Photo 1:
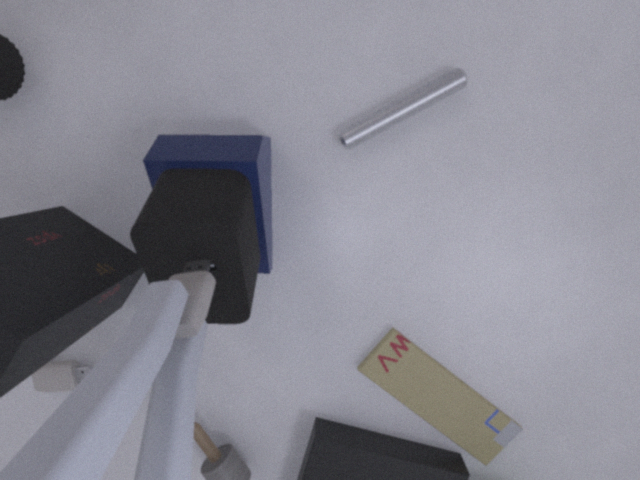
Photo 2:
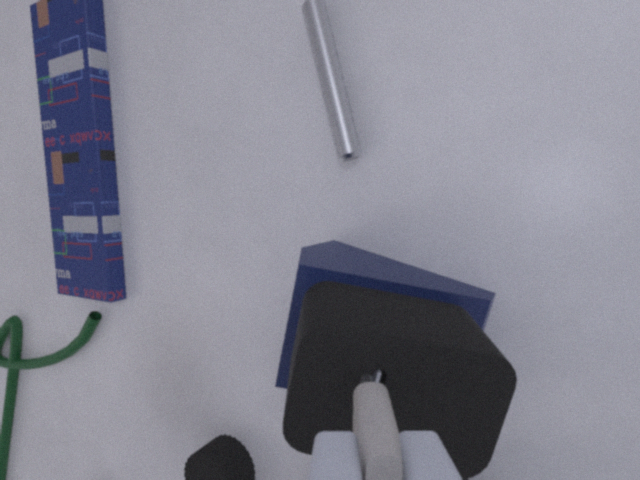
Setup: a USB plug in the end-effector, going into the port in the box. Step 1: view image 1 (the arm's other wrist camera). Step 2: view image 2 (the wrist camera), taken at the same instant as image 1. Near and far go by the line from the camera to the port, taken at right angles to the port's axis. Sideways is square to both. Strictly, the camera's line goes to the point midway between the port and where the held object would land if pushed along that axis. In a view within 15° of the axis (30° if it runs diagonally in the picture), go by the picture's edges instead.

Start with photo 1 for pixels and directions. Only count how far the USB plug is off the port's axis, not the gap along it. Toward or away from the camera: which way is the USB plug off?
Toward the camera

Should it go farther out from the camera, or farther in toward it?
Farther out from the camera, 1.5 mm.

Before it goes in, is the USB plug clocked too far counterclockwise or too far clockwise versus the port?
counterclockwise

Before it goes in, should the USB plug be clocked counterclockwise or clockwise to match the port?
clockwise

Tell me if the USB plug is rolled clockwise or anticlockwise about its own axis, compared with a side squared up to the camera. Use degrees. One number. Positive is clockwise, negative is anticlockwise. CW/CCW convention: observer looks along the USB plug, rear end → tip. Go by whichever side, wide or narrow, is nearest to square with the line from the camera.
-34

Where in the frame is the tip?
x=198, y=262

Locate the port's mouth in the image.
x=202, y=267

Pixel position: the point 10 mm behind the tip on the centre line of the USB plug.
x=190, y=287

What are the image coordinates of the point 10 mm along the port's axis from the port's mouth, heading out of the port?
x=195, y=291

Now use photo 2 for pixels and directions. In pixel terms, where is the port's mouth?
x=376, y=388

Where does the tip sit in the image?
x=366, y=390

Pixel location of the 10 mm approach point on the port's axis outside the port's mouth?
x=383, y=418

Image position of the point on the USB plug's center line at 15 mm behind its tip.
x=375, y=439

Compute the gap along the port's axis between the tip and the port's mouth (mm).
0.1

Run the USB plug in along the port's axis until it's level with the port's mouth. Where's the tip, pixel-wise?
x=366, y=390

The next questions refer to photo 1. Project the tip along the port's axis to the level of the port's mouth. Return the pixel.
x=198, y=262

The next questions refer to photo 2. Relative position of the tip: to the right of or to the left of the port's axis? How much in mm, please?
2.3 mm left

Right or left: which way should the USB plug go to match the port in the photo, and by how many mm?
Right, 2.3 mm
